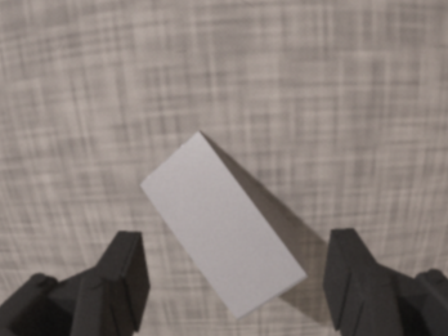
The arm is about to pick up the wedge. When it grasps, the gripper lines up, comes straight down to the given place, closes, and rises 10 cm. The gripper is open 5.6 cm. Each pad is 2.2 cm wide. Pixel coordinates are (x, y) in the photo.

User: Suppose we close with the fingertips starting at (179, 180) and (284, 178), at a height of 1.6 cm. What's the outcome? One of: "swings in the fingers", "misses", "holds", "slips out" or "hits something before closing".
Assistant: slips out
